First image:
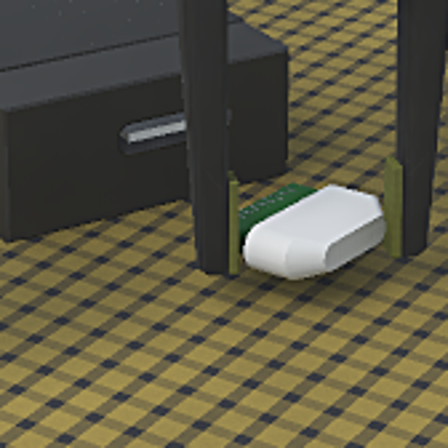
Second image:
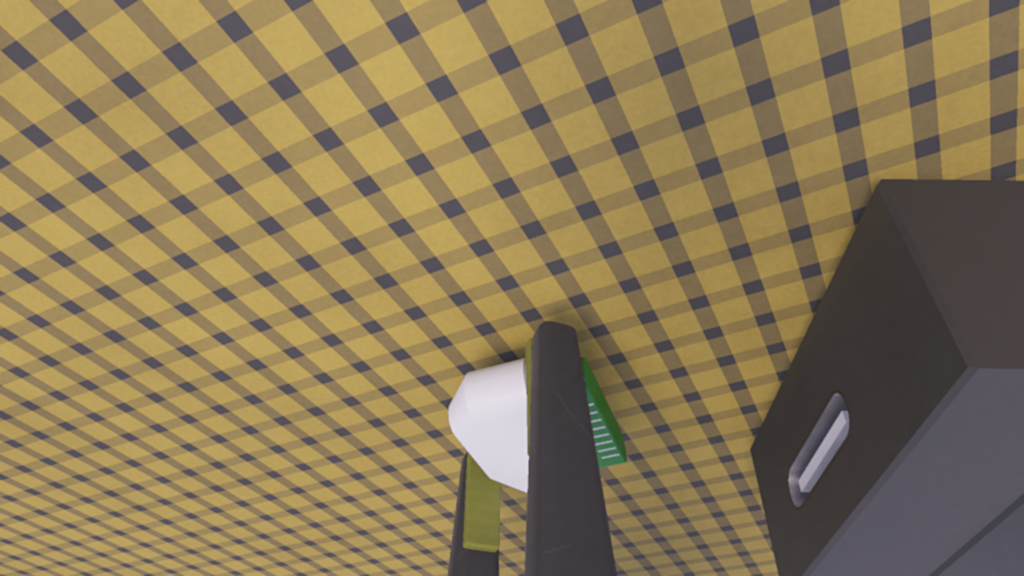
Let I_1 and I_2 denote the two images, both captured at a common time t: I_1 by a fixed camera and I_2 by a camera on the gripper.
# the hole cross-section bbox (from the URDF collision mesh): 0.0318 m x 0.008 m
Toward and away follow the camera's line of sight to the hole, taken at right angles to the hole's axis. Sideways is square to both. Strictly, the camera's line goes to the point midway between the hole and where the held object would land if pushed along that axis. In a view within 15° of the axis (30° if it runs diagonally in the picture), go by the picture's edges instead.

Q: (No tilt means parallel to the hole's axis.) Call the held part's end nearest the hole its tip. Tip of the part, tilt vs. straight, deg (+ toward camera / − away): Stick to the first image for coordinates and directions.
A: 13°

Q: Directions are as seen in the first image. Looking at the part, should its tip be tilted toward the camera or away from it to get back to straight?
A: away

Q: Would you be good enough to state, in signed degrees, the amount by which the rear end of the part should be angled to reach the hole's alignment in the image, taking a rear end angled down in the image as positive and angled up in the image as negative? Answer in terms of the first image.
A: +15°

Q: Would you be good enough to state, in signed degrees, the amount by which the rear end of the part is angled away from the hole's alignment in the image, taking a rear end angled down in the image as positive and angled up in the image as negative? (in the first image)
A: -15°

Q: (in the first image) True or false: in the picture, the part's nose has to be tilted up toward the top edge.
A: True

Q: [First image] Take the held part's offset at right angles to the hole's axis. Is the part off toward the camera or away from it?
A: away

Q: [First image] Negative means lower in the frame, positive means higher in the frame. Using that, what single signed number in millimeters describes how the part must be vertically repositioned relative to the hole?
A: +6.0 mm
